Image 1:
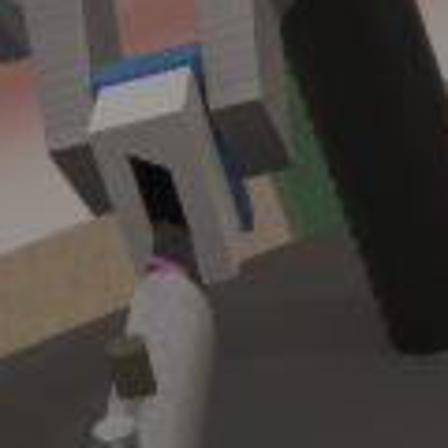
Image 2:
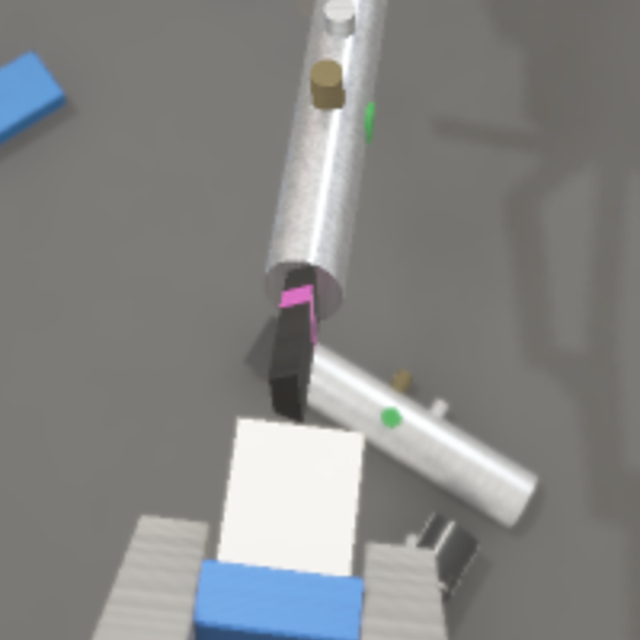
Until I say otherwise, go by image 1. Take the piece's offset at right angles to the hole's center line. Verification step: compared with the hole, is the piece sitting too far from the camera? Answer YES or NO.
YES

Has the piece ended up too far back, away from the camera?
Yes

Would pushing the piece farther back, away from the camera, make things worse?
Yes

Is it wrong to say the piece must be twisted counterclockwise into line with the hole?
No

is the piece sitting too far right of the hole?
yes

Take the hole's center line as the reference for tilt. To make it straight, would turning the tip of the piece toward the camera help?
No
